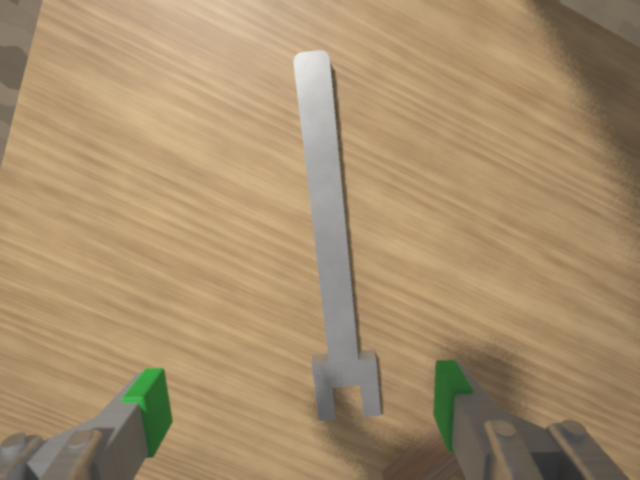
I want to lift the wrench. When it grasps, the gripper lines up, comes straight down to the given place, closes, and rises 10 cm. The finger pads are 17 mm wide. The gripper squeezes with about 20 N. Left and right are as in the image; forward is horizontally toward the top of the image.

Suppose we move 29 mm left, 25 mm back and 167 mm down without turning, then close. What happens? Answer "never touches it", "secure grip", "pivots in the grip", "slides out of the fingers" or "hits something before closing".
hits something before closing

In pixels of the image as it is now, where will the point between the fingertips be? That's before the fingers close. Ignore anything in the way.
(276, 277)

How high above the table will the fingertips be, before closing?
4 mm

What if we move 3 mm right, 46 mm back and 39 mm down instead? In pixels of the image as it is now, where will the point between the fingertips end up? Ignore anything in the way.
(314, 425)

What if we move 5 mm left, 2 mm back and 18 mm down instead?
(290, 364)

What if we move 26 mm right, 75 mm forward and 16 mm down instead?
(387, 137)

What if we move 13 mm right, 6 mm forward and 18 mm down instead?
(340, 343)
